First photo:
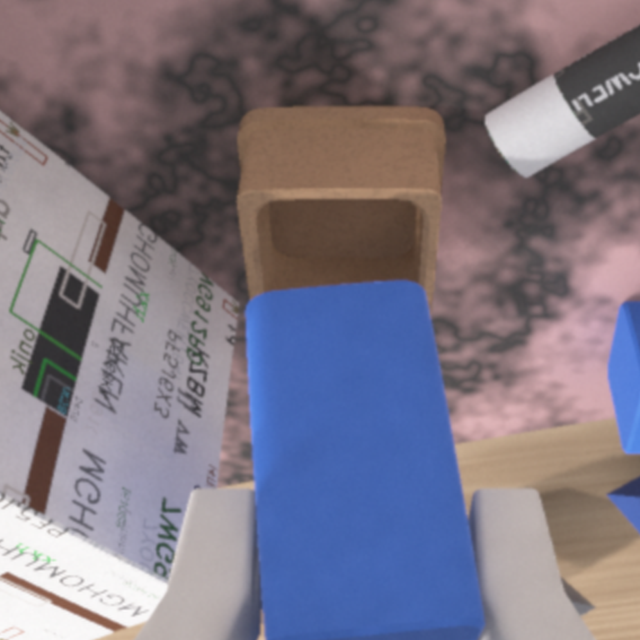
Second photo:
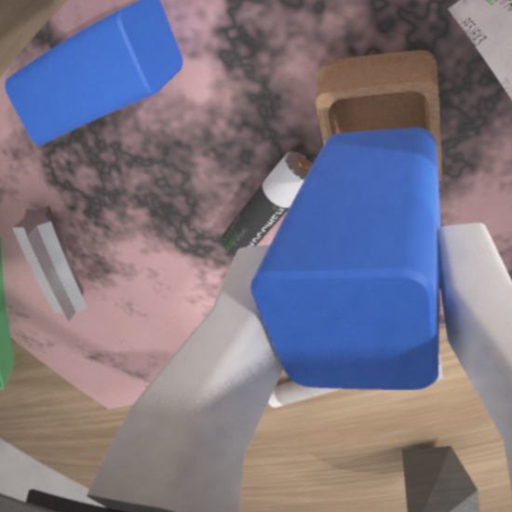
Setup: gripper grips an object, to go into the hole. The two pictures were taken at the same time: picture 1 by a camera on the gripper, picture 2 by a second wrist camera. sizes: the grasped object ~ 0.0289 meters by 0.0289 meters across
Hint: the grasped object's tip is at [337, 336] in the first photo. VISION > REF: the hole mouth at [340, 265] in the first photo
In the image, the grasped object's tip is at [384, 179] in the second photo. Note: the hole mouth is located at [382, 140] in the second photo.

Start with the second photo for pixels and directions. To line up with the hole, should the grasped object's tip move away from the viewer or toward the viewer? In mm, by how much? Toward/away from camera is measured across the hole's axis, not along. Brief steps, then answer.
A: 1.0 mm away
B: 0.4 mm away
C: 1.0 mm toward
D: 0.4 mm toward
The second photo: leading end at [384, 179], hole at [382, 140]
The first photo: leading end at [337, 336], hole at [340, 265]
Let g be the gap along the axis, d the offset away from the second photo's camera, and s the offset to the right in the second photo
s ≈ 0.3 mm
In the second photo it looks 10.3 mm out along the axis: 0.48 g + 0.88 d = 10.3
In the first photo it looks 12.2 mm out along the axis: 0.66 g - 0.75 d - 0.04 s = 12.2
Solving: g = 19.6 mm, d = 1.0 mm
So: C
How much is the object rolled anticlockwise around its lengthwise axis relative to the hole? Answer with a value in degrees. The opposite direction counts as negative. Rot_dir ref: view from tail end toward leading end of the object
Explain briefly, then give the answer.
Across its leading end, its midline runs from [334, 182] to [435, 177]
Matched to the hole, that would run from [334, 182] to [435, 177]
So it's rolled about 0°
So: 0
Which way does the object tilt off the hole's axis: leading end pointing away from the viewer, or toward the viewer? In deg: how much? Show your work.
Leading end at [384, 179]
50 mm back along its center line: [354, 313]
If it were straight, that would be at [389, 333]
The difference has a component of 17.7 px toward the viewer
At about 3.43 px/mm, that's 17.7 / 3.43 = 5.2 mm
Its tail end leans asin(5.2 / 50) = 6° that way, so its leading end points away from the viewer
So: Away, 6°
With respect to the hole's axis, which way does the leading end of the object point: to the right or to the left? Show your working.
Leading end at [384, 179]
50 mm back along its center line: [354, 313]
If it were straight, that would be at [389, 333]
The difference has a component of 33.4 px to the left
At about 5.61 px/mm, that's 33.4 / 5.61 = 6.0 mm
Its tail end leans asin(6.0 / 50) = 7° that way, so its leading end points to the right
So: Right
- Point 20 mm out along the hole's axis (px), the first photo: [338, 342]
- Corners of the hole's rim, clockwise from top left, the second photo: [324, 102], [428, 91], [433, 176], [341, 186]
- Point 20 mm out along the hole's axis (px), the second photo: [383, 176]
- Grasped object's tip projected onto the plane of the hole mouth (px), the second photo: [383, 144]
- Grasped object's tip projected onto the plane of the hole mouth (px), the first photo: [339, 260]
